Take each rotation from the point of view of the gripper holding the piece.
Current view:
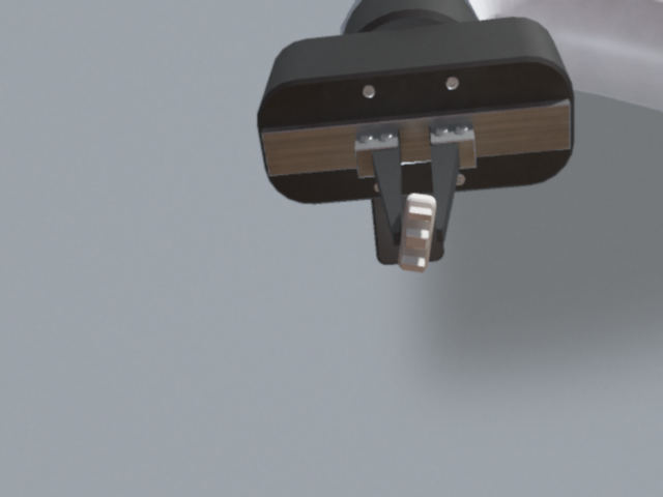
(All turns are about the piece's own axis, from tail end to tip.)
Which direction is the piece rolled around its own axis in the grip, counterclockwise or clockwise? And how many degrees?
counterclockwise, 13°
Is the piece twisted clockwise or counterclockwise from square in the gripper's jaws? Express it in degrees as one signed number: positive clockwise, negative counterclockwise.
-13
